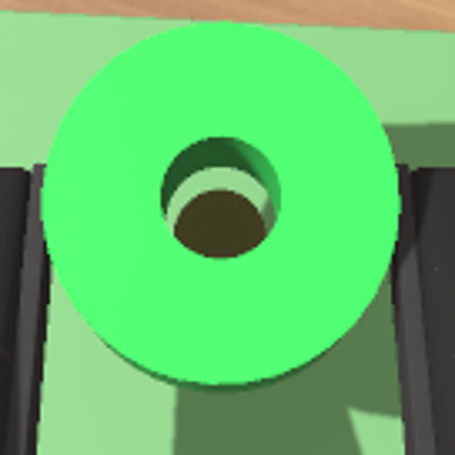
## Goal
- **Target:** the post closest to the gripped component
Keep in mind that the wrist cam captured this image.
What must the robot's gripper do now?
It's lined up and straight, so guide it straight on.
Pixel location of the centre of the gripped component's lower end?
(220, 222)
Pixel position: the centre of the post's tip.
(219, 233)
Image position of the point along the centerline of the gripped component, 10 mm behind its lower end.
(220, 203)
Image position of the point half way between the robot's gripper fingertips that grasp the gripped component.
(220, 188)
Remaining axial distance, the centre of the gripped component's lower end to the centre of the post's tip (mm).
Can't tell exactly from nearly end-on: roughly 0 to 13 mm. A side view would help.
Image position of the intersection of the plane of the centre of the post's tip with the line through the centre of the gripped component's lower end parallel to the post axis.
(221, 235)
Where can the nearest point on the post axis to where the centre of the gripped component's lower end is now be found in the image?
(218, 220)
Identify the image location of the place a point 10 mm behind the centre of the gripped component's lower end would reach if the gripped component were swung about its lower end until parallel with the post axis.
(219, 203)
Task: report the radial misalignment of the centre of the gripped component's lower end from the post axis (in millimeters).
0.2 mm
